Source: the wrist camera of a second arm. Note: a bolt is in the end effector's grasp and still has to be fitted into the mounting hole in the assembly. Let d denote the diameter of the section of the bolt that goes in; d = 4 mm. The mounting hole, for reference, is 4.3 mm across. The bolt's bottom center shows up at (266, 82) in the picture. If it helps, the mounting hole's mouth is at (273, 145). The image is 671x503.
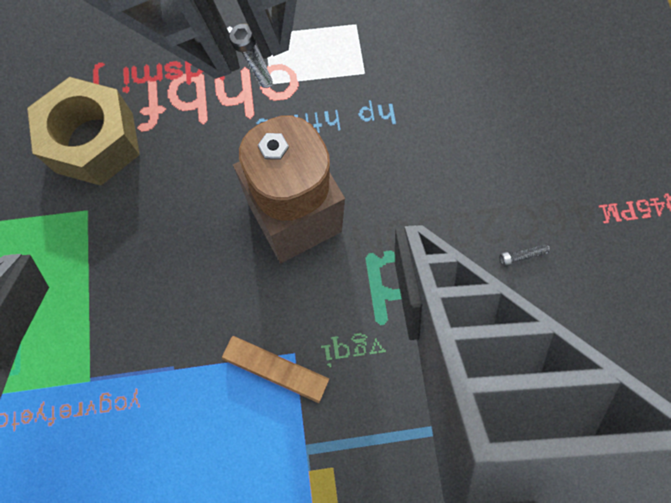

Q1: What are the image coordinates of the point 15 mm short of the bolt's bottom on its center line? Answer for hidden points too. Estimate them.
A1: (249, 49)
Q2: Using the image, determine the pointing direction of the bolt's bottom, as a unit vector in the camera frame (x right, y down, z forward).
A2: [0.17, 0.24, 0.96]
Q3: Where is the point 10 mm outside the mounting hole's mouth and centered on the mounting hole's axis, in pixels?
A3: (270, 130)
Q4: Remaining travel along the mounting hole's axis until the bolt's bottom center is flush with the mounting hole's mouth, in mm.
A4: 34.6 mm
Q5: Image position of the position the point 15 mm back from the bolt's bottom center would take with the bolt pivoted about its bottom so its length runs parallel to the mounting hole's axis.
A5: (260, 47)
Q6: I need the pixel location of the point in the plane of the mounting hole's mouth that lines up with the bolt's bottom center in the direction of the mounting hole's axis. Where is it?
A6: (277, 141)
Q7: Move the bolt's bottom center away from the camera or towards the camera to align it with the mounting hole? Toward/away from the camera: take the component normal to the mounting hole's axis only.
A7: towards
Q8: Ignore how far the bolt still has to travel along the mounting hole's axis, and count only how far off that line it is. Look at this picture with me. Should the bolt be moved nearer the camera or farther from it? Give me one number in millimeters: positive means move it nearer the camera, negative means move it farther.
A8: +1.0 mm
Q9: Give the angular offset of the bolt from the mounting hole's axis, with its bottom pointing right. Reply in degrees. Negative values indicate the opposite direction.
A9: 11
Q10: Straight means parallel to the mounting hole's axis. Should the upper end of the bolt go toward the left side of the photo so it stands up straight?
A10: No
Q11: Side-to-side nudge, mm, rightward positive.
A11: -1.7 mm
